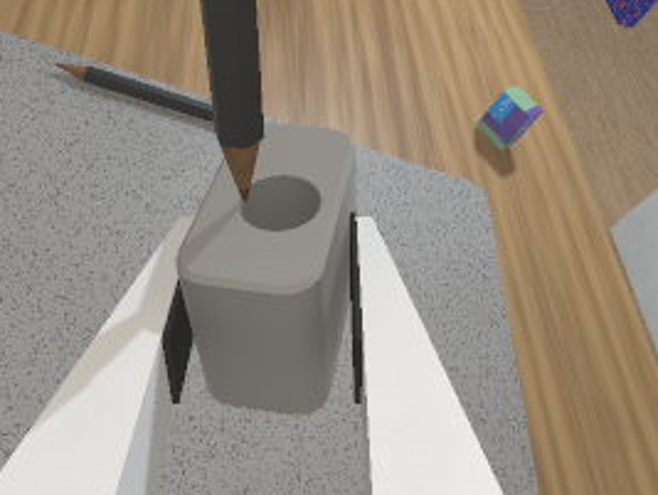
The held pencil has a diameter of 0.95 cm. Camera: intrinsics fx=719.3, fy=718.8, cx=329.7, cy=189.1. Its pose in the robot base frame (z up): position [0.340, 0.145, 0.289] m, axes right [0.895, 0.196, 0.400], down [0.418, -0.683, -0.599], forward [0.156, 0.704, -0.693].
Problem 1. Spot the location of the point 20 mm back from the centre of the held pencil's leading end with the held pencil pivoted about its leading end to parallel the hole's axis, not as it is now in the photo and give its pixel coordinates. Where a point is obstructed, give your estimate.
(232, 117)
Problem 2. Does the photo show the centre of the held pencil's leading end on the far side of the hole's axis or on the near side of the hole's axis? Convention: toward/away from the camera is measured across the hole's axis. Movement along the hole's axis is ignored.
Far side
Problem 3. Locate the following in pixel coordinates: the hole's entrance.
(279, 202)
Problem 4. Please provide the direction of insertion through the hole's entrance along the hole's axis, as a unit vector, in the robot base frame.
[0.45, -0.04, -0.89]
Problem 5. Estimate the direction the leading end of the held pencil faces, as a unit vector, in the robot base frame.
[0.41, -0.08, -0.91]
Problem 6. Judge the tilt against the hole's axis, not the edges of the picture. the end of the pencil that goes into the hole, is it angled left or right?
left
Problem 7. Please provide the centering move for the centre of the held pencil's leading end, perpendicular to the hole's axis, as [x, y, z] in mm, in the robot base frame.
[6.3, 0.7, 3.1]
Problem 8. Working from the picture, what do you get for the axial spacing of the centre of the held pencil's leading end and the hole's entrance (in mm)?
0
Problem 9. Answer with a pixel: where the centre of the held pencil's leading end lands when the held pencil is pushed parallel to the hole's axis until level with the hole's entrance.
(245, 200)
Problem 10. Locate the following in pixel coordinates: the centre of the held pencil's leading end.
(244, 199)
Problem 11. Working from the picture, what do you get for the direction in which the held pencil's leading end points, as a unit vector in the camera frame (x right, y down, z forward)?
[-0.01, 0.77, 0.64]
